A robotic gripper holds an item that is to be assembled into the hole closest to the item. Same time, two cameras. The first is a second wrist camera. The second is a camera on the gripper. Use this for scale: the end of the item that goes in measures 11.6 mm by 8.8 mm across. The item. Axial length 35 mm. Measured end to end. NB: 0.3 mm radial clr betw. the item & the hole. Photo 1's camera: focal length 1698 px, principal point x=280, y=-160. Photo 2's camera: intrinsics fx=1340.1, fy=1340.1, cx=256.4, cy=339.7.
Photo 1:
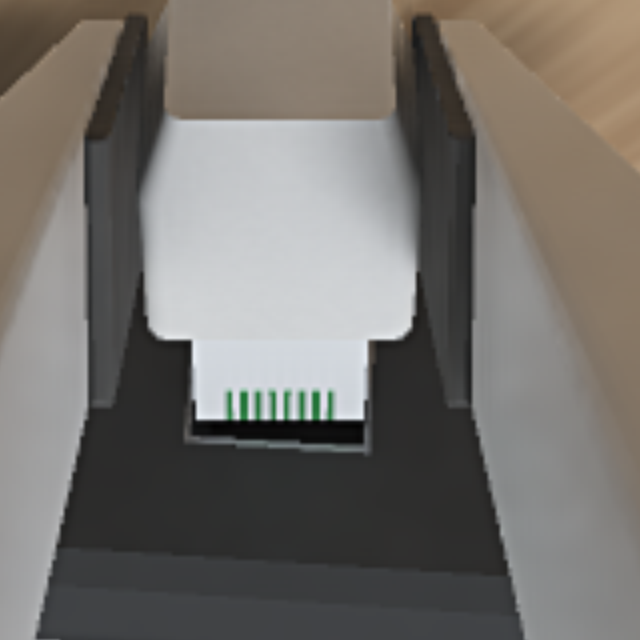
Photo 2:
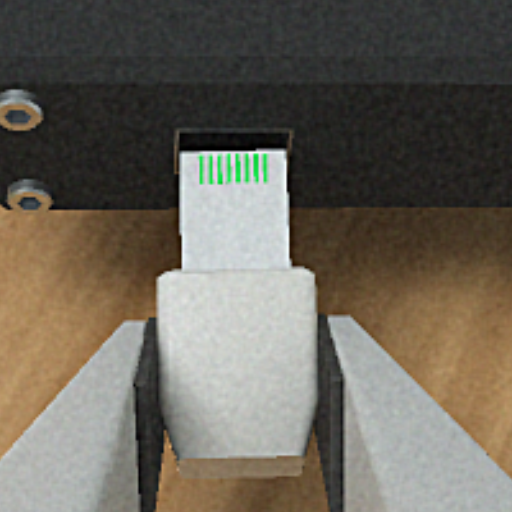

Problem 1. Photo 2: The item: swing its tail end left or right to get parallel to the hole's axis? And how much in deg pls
right, 2 degrees
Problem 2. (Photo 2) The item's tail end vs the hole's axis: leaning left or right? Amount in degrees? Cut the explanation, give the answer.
left, 2 degrees
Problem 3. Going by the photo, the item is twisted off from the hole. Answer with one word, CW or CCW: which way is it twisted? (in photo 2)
CCW
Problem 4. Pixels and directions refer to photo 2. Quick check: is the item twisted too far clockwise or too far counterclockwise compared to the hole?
counterclockwise
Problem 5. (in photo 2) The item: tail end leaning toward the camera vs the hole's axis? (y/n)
no
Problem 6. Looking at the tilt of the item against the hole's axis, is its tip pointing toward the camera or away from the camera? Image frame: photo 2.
toward
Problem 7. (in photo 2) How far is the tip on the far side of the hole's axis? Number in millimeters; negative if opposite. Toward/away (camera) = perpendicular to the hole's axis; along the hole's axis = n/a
0
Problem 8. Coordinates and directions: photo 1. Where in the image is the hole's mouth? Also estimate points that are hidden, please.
x=280, y=390
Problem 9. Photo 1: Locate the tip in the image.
x=279, y=379
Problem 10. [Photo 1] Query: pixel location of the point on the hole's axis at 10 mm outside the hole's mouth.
x=276, y=339
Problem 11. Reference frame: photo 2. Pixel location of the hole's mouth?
x=232, y=151
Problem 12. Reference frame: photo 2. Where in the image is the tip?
x=233, y=162
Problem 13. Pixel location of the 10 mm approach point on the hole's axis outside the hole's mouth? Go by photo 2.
x=237, y=225
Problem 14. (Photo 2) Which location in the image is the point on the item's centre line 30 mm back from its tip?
x=239, y=423
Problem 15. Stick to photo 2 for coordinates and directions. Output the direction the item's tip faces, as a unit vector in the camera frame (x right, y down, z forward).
[-0.03, -0.96, 0.29]
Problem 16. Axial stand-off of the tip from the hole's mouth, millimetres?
1 mm
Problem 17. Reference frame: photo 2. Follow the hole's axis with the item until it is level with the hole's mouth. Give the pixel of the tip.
x=232, y=153
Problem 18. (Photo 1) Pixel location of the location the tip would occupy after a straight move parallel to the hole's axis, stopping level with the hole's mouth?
x=280, y=386
